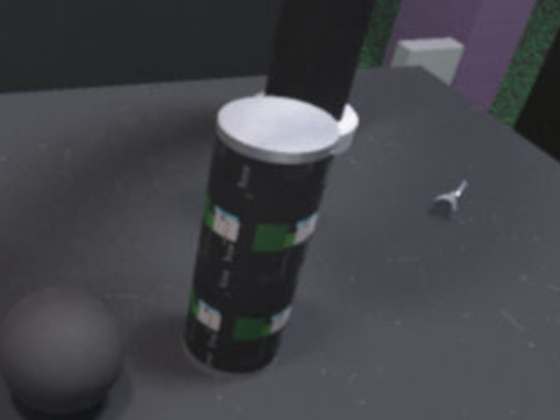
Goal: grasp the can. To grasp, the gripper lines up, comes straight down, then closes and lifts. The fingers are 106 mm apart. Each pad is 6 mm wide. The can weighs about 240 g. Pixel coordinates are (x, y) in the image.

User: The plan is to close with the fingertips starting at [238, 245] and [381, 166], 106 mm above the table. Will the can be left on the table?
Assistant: Yes
